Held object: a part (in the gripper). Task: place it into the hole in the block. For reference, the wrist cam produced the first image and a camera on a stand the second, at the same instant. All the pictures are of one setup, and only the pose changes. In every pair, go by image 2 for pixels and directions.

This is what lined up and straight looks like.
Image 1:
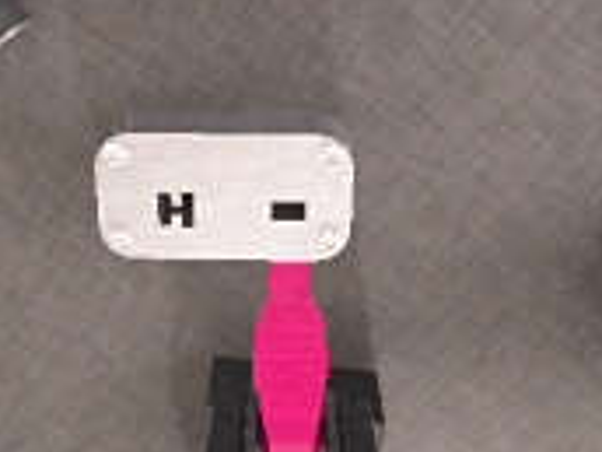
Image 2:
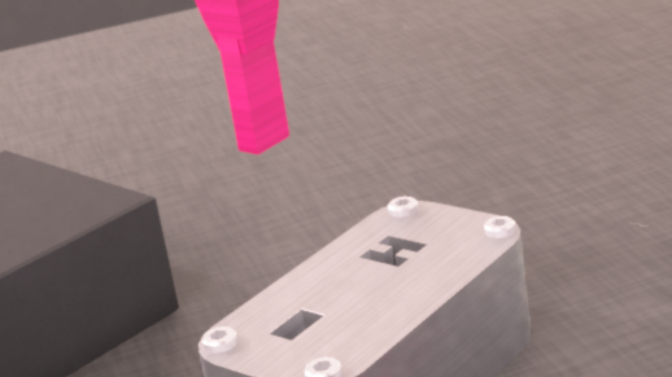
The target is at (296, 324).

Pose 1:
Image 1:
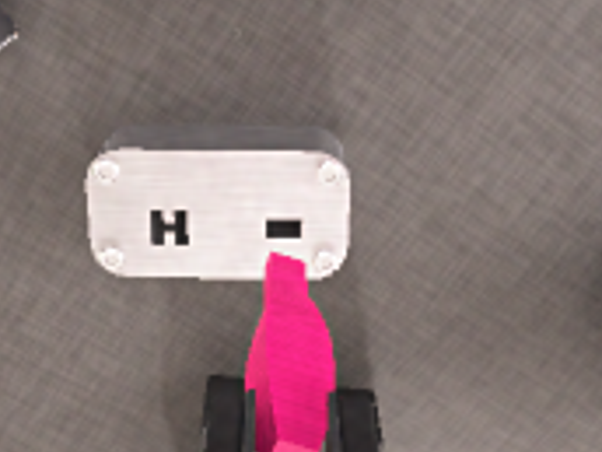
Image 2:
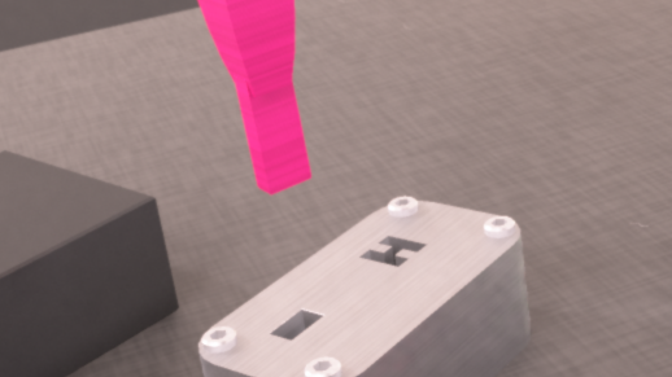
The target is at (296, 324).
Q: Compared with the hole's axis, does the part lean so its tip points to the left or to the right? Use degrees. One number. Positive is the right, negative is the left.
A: 2

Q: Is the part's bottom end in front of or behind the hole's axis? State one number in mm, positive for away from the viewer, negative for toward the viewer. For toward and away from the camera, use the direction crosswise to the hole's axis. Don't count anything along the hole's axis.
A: -2

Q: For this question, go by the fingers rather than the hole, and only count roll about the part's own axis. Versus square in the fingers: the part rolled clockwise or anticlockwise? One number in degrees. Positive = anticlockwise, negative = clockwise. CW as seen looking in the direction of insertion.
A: -19

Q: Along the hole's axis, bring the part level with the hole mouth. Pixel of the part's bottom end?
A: (310, 328)

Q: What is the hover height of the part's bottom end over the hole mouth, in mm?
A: 29

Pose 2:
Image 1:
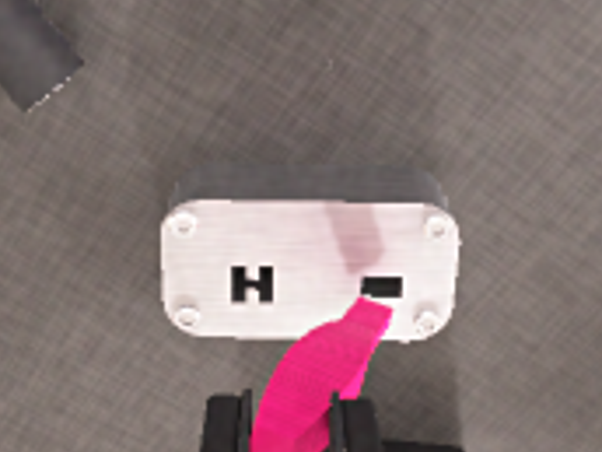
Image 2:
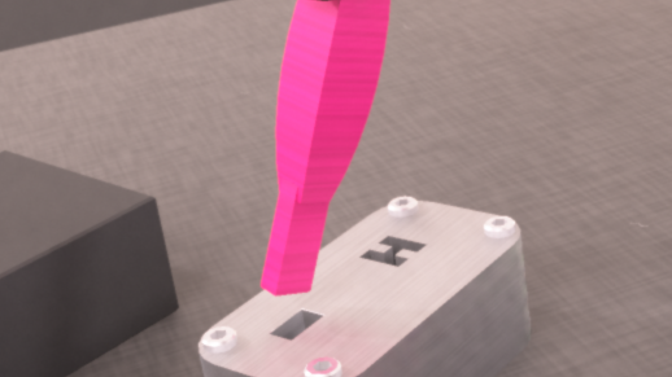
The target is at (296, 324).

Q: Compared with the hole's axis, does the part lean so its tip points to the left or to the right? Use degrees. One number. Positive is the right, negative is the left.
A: -20

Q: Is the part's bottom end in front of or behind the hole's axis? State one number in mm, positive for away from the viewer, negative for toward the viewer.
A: 4

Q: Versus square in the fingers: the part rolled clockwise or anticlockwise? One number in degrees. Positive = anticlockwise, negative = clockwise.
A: -13

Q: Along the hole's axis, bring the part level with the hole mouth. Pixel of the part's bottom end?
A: (290, 315)

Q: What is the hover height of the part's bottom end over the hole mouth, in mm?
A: 5

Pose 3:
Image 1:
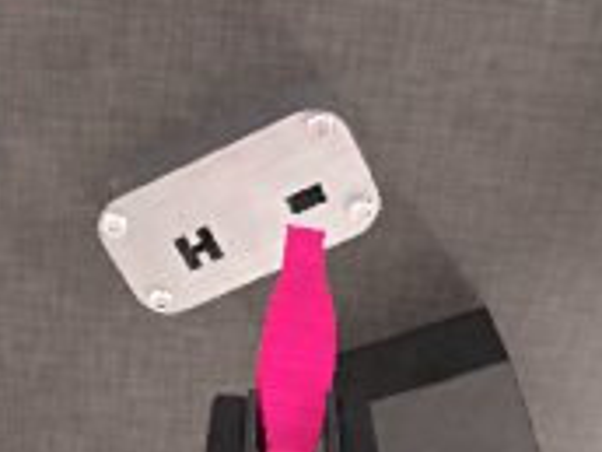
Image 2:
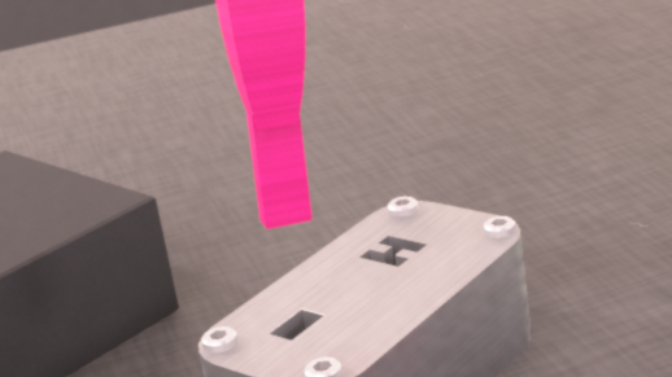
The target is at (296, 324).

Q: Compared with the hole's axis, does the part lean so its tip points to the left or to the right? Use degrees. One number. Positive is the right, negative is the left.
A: -3

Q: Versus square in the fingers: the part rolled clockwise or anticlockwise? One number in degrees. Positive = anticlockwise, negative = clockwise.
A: -8

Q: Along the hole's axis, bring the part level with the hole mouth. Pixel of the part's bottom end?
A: (304, 322)

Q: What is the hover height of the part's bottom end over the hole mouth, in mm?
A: 20

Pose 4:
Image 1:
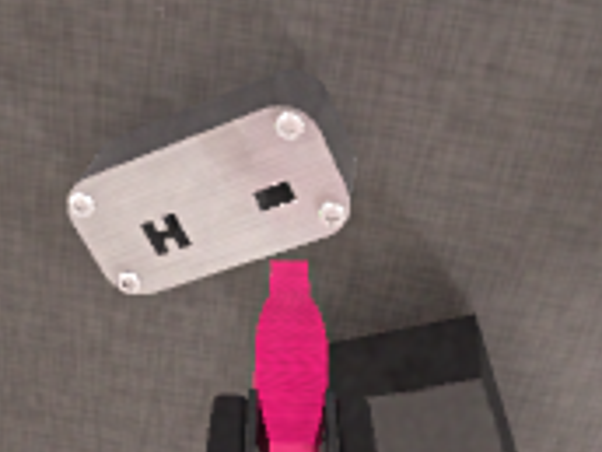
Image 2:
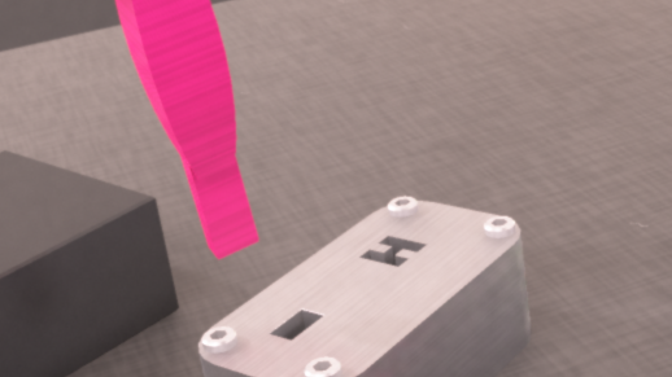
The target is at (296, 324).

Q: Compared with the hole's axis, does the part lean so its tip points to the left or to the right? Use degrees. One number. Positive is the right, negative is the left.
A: 4

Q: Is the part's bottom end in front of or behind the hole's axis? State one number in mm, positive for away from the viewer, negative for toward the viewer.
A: 9

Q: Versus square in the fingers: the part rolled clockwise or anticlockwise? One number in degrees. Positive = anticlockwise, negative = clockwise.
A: -2

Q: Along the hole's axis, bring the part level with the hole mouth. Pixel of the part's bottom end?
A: (246, 310)

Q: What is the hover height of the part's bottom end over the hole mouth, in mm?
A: 14
